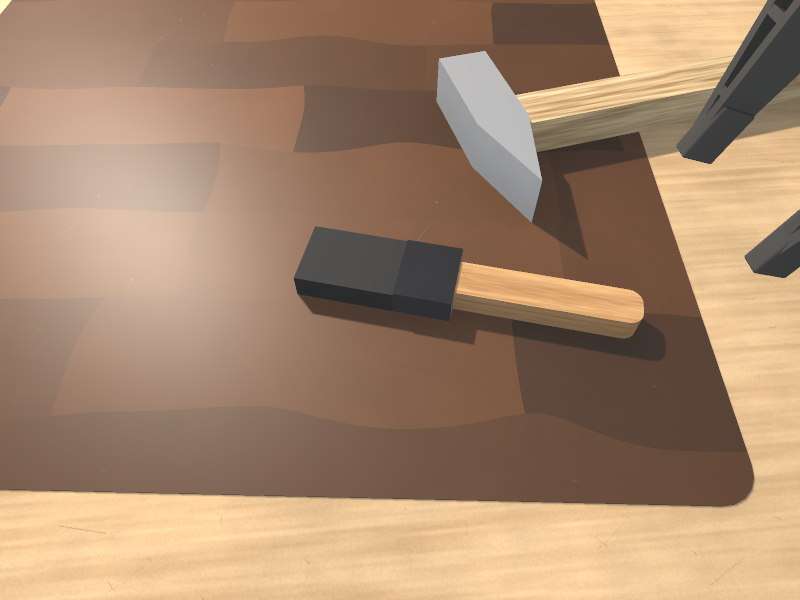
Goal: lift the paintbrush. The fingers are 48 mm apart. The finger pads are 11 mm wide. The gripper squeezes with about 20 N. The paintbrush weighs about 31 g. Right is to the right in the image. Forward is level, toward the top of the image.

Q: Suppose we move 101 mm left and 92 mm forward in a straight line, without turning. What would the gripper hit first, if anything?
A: Nothing
